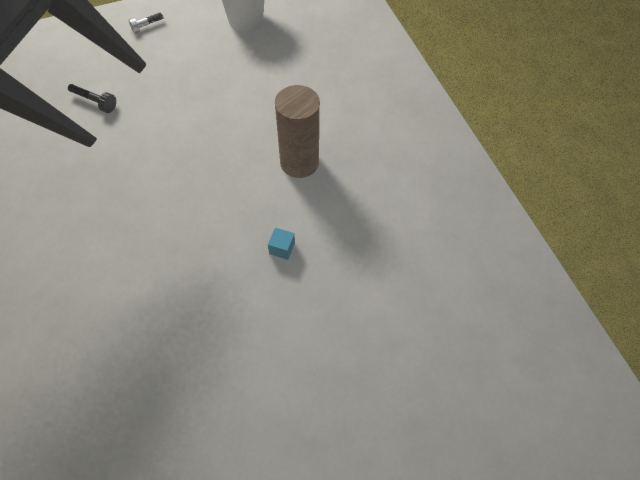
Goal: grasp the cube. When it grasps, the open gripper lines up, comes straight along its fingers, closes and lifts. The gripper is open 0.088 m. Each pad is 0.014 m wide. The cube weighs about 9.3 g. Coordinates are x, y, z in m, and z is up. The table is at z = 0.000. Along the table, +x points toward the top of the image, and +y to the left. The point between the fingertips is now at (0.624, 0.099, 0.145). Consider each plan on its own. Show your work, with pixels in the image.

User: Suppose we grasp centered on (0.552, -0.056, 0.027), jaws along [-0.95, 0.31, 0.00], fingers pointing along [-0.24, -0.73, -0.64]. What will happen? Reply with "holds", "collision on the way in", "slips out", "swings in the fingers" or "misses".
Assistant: Open fingertips: (279, 275) and (307, 204)
Their height above the table: 0.027 m
Way in: clear.
Between the pads: nothing. They close 0.001 m to the side of it.
Answer: misses

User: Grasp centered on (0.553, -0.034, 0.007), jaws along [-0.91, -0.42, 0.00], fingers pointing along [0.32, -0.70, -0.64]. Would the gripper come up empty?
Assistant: Open fingertips: (258, 214) and (290, 281)
Their height above the table: 0.007 m
Way in: clear.
The fingers overlap it by 0.015 m from their tips.
They meet a corner or a slope.
That's too steep for friction to hold.
Answer: Yes

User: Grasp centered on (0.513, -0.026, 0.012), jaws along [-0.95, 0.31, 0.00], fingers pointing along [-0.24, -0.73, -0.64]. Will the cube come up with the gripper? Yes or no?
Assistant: Open fingertips: (248, 318) and (278, 243)
Their height above the table: 0.012 m
Way in: a finger hits the cube at (271, 236).
Answer: No

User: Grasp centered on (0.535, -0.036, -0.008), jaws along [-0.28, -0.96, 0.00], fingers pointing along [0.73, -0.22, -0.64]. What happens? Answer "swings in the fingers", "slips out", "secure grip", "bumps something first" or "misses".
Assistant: Open fingertips: (237, 258) and (315, 279)
Their height above the table: -0.008 m
Way in: a finger hits the table at (230, 271).
Answer: bumps something first
